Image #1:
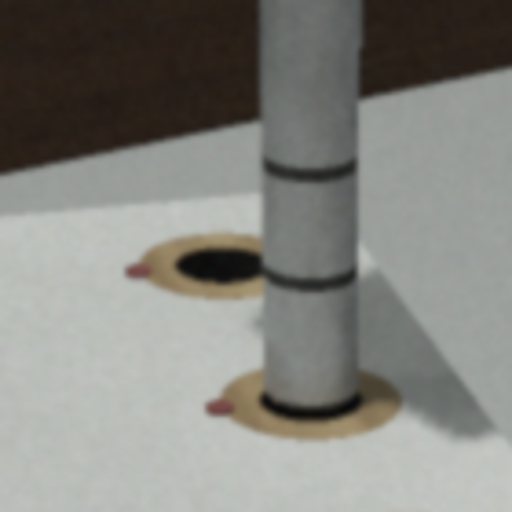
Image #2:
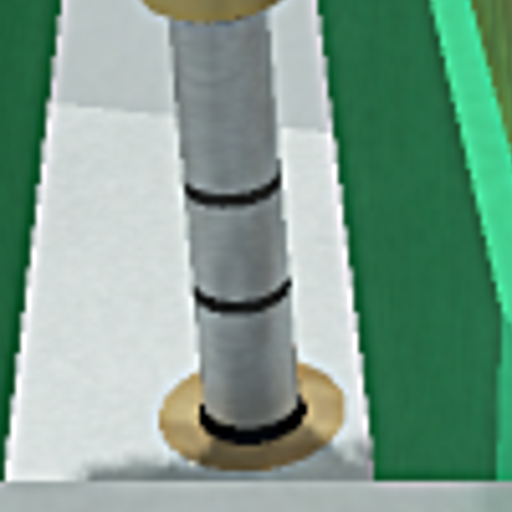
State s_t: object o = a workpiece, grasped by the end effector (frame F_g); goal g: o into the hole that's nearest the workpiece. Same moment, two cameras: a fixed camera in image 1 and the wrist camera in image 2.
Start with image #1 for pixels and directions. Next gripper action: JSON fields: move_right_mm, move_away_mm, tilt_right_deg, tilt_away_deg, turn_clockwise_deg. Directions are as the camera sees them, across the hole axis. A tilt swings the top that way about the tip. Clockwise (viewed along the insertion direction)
{"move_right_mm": 0.0, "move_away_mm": 0.0, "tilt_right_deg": 0, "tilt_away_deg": 0, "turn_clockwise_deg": 0}
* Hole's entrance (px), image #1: (310, 400)
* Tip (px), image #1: (310, 398)
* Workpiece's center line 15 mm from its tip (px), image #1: (310, 187)
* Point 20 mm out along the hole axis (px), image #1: (310, 115)
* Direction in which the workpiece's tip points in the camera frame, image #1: [-0.03, 0.83, 0.55]
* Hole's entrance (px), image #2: (252, 412)
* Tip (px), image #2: (252, 410)
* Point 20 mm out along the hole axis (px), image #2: (226, 135)
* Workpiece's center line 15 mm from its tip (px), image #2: (234, 203)
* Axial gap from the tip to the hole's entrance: 0.2 mm
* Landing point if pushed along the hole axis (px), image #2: (252, 412)
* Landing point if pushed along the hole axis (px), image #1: (310, 400)

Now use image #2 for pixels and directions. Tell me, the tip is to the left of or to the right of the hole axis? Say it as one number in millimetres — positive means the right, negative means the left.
0.0
